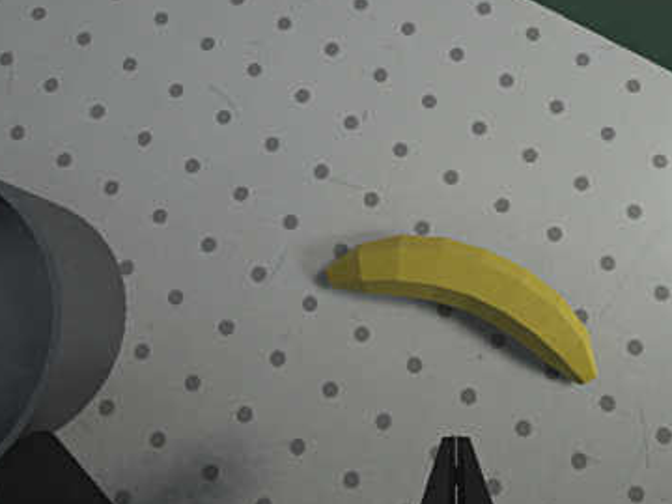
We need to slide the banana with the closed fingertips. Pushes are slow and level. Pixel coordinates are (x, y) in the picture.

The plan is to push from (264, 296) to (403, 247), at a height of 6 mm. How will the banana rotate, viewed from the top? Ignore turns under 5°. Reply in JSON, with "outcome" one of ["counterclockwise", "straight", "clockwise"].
{"outcome": "clockwise"}
